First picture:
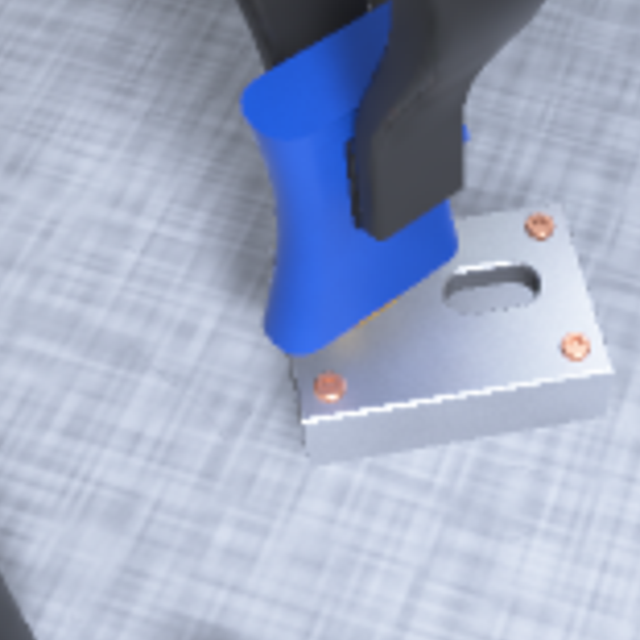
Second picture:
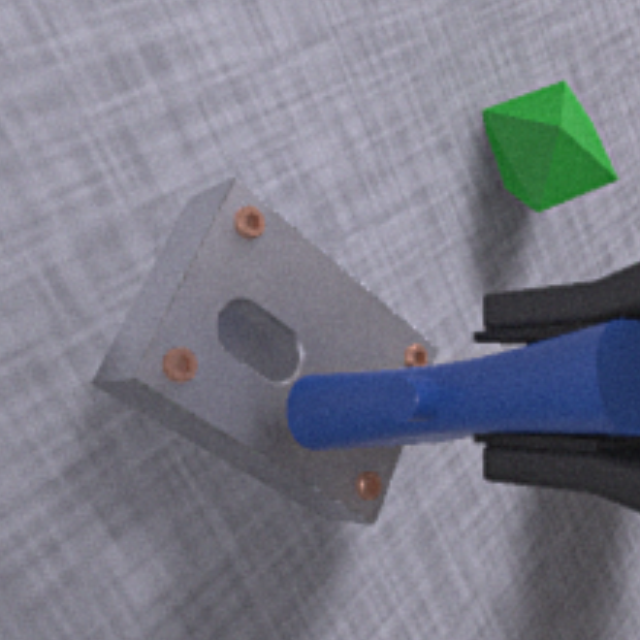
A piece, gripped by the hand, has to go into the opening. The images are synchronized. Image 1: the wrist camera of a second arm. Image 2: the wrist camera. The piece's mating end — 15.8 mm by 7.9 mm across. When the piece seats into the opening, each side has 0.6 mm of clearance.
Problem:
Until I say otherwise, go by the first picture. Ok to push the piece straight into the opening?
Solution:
No. Tilt the piece's tail end 2° left and 2° to the far side, pivoting on its tip. Roll it 29° clockwise, as seen from its tail end. Move the piece 23 mm right and 4 mm to the far side. Then push it straight in.
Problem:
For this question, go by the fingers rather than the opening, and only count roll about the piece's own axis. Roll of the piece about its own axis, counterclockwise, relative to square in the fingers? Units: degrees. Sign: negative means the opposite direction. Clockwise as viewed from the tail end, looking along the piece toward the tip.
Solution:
0
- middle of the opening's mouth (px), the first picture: (491, 287)
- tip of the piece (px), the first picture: (362, 300)
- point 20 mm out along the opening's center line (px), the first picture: (495, 214)
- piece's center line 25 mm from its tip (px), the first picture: (362, 212)
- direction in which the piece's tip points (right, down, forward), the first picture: [-0.09, 0.49, 0.87]
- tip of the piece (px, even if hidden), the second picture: (356, 413)
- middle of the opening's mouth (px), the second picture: (261, 342)
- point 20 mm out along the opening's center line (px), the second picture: (340, 329)
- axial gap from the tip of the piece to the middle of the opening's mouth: 1 mm
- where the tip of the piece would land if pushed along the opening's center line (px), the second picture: (354, 413)
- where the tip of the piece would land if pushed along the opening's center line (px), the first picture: (362, 303)
